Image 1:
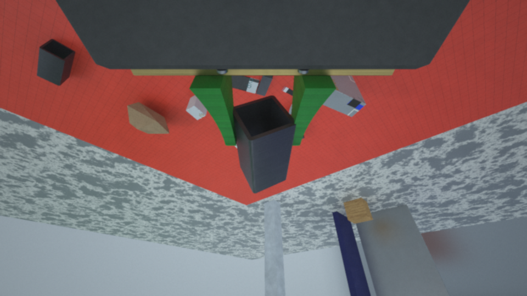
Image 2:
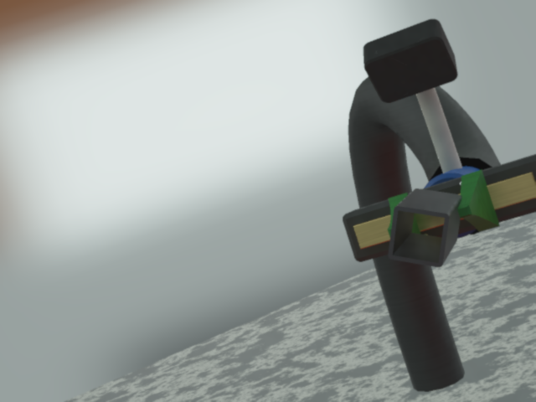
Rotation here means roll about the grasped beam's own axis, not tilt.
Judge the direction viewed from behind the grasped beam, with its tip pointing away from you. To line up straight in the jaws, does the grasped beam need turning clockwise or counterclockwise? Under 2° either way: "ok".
Clockwise
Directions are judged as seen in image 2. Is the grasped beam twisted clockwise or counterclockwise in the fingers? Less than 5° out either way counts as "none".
Clockwise
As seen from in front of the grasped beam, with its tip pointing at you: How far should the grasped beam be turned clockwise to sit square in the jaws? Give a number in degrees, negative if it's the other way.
-25.8
